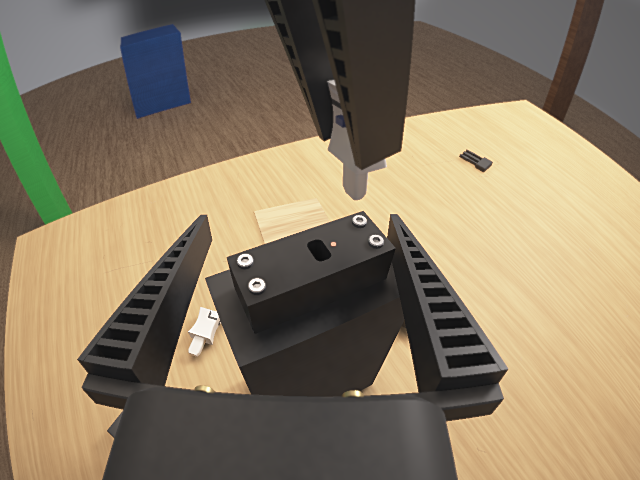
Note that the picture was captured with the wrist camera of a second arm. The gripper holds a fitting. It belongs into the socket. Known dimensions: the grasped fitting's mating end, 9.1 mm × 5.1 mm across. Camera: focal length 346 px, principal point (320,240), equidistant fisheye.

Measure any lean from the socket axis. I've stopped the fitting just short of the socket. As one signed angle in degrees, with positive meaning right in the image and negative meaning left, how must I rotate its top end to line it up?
3°
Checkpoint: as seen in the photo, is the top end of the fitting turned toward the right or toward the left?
left
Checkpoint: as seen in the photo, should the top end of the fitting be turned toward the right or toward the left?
right
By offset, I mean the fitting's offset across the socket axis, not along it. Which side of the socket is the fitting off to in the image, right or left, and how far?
Right, 10.2 mm
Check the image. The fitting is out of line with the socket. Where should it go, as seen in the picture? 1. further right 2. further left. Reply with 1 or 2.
2
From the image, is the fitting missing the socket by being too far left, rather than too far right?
No
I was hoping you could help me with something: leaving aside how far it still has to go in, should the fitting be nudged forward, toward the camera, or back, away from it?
forward
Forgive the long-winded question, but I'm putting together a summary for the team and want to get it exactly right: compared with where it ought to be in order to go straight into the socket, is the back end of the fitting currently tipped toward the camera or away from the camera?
Away
